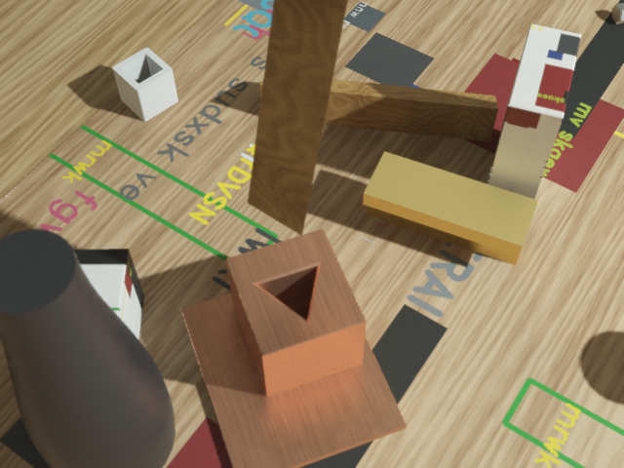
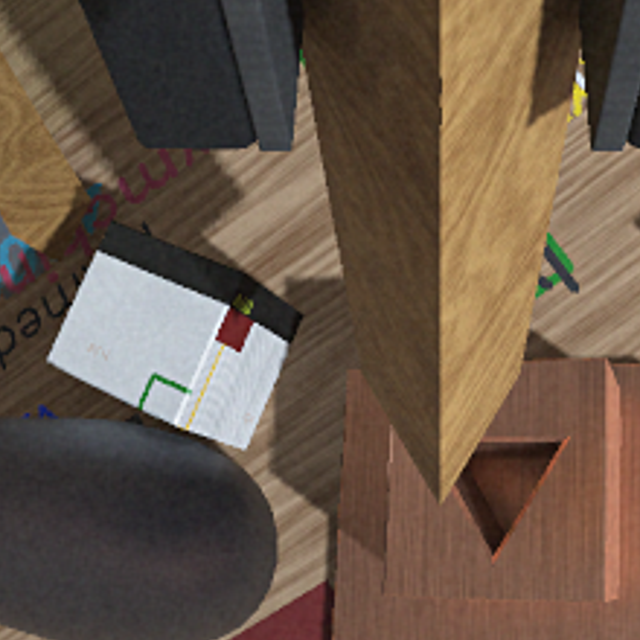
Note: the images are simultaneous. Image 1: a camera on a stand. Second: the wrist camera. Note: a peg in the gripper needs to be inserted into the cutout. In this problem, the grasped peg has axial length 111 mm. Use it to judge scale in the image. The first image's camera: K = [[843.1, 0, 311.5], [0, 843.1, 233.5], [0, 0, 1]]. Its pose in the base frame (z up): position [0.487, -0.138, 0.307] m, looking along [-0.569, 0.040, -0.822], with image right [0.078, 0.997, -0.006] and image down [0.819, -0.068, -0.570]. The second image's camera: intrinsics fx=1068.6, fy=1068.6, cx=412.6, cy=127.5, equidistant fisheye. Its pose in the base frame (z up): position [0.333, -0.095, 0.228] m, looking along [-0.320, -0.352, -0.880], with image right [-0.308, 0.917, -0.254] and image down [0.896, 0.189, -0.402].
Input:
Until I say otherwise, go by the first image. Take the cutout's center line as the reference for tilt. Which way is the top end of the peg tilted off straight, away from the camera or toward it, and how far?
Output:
Away from the camera, 13 degrees
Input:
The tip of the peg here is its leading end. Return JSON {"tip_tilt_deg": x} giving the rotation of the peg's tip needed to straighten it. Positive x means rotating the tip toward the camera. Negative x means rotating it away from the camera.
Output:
{"tip_tilt_deg": -13}
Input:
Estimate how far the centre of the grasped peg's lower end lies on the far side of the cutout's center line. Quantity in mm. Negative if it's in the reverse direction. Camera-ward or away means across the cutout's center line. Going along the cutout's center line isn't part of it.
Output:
+4.7
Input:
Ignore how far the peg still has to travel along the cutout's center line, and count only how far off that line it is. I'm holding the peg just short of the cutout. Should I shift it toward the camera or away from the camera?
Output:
I should shift it toward the camera.
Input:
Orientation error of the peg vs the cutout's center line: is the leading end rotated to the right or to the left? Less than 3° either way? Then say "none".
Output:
left
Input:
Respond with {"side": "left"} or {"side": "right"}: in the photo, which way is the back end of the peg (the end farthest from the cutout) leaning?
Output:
{"side": "right"}
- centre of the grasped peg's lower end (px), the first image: (286, 210)
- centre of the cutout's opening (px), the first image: (294, 288)
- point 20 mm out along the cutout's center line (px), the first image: (292, 259)
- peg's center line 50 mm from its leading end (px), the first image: (308, 81)
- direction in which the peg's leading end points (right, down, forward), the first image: [-0.15, 0.73, 0.66]
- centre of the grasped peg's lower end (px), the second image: (440, 416)
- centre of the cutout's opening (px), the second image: (494, 479)
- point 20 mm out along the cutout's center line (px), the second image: (472, 467)
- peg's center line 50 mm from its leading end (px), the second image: (441, 265)
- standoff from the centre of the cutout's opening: 42.9 mm
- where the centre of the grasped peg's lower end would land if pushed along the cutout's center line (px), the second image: (495, 452)
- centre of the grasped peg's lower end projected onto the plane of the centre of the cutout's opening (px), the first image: (289, 278)
